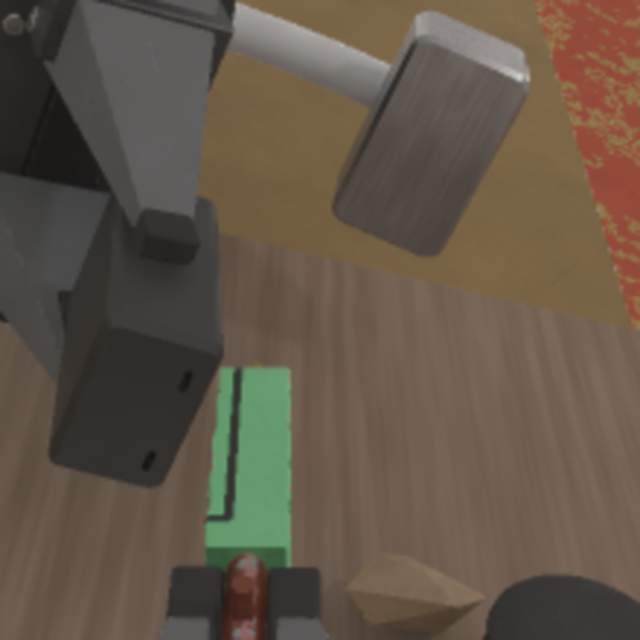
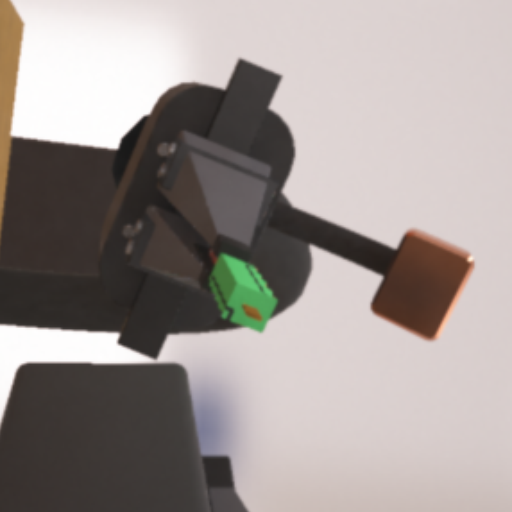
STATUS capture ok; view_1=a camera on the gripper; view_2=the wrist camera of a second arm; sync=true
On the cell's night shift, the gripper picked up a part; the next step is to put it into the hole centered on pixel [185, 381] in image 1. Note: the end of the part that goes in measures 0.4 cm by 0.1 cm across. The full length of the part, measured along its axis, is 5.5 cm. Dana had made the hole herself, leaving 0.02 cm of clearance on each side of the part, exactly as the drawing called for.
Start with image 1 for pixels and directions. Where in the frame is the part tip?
(256,374)
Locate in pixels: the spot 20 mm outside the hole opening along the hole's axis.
(186,473)
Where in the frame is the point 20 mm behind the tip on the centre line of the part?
(251,484)
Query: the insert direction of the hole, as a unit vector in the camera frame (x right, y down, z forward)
[-0.06, -0.44, 0.90]
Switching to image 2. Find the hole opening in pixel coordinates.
(144,379)
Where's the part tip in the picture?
(254,316)
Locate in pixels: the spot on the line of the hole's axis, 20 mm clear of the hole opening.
(142,332)
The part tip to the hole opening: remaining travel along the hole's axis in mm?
28 mm
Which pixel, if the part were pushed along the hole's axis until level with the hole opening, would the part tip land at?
(280,380)
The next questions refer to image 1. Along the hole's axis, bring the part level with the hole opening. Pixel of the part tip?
(245,254)
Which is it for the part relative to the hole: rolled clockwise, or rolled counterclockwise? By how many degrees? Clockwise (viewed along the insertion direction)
23 deg counterclockwise
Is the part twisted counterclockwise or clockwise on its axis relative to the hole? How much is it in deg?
23 deg counterclockwise
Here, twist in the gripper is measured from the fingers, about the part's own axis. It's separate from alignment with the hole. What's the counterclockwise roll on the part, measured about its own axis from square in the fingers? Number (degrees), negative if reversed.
0
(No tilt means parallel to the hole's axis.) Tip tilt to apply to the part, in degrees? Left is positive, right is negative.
+5°
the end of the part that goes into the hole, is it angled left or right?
right
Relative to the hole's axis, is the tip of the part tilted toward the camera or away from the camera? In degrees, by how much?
2 deg away
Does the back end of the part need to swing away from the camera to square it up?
Yes
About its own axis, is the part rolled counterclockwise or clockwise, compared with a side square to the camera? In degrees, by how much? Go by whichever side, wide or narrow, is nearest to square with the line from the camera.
Can't tell exactly from this view: probably between 14 deg clockwise and 21 deg counterclockwise. I'd look again from closer, or from another side.
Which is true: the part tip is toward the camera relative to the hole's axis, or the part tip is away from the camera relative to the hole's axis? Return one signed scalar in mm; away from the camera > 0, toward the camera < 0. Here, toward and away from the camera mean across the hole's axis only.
-23
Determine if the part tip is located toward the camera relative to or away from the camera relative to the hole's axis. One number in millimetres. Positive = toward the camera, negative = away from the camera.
23
